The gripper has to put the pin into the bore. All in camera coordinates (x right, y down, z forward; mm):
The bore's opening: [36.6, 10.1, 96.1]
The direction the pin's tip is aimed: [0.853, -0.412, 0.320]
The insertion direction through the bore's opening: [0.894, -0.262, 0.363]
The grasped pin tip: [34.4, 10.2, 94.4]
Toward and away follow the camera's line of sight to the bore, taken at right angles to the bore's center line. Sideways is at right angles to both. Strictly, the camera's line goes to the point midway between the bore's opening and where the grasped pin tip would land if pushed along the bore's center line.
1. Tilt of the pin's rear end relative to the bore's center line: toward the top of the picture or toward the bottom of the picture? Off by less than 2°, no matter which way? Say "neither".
down

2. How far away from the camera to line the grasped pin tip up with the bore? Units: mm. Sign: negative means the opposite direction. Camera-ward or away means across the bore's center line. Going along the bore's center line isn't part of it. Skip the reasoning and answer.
0.9

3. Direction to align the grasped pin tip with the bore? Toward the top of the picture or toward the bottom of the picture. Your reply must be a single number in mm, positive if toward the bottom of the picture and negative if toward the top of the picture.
0.3

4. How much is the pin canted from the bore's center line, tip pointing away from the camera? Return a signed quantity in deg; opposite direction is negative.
-5
